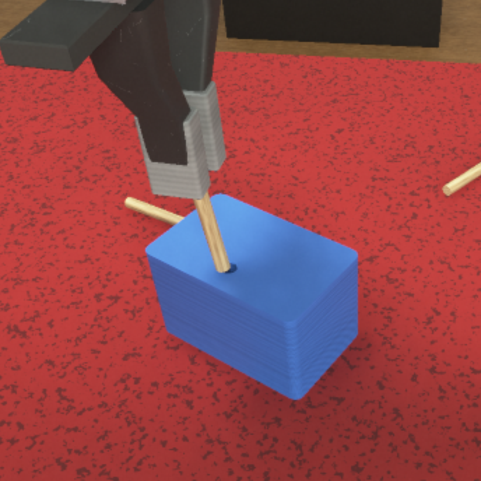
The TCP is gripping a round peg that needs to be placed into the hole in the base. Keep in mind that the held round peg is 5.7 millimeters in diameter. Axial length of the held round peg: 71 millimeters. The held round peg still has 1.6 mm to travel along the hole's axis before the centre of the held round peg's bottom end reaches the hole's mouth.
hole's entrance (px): (229, 267)
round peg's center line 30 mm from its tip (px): (203, 206)
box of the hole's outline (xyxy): [221, 262, 236, 273]
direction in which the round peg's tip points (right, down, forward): [0.09, 0.68, 0.73]
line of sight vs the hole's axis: 49°
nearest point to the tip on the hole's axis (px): (228, 264)
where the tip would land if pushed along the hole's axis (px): (223, 270)
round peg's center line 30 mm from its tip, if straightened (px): (212, 204)

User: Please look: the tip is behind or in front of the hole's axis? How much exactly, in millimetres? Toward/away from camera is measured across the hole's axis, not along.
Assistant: in front, 0.9 mm

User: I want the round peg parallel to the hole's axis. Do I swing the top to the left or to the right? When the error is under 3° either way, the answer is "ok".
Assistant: right

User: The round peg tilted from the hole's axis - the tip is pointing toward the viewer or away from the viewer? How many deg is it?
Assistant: away, 1°
